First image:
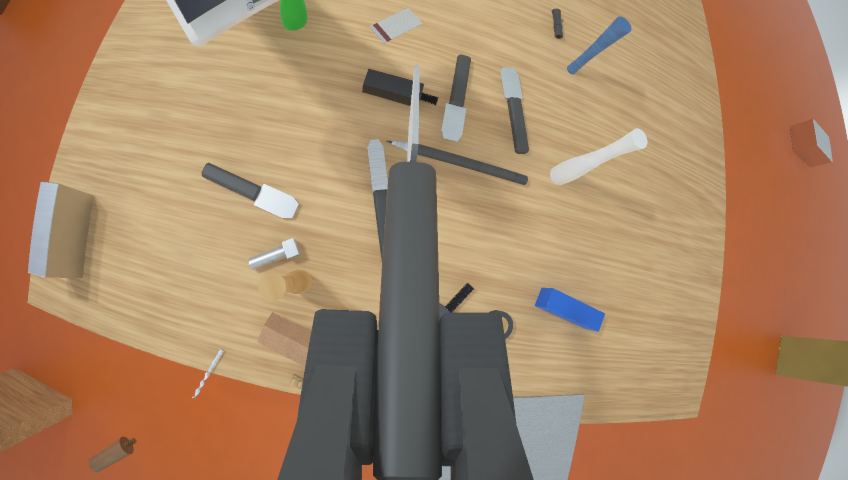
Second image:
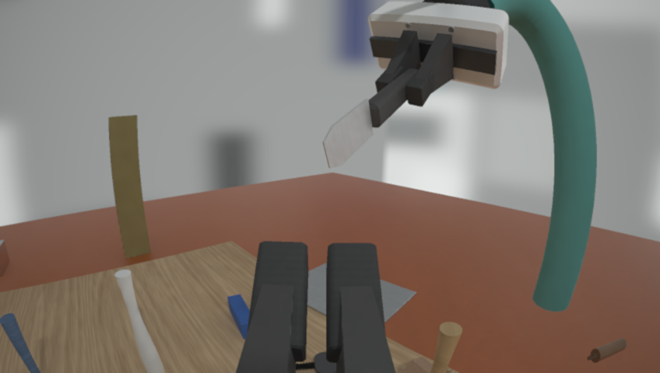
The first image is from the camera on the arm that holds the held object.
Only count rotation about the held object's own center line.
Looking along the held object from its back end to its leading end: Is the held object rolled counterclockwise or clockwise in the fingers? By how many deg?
3 degrees clockwise
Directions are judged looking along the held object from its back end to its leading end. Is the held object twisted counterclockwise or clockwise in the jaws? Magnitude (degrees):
3 degrees clockwise
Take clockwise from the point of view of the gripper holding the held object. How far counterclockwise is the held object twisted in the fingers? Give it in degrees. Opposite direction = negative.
-3
